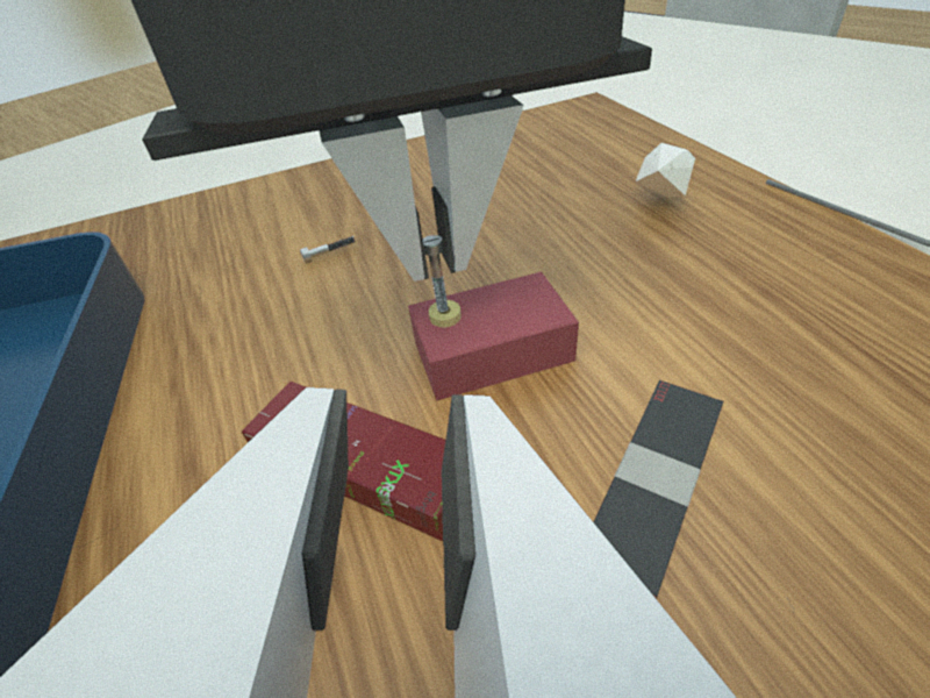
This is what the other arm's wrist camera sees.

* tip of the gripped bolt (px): (442, 309)
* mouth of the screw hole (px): (444, 309)
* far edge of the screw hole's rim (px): (443, 305)
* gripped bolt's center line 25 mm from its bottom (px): (432, 247)
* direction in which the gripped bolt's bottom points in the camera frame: [0.11, 0.77, 0.63]
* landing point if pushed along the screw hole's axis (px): (443, 315)
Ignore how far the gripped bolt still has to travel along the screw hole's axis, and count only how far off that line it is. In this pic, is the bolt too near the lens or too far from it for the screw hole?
Too near
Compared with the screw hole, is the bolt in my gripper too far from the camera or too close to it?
It's too close to the camera.
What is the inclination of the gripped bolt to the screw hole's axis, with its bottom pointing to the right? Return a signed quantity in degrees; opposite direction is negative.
1
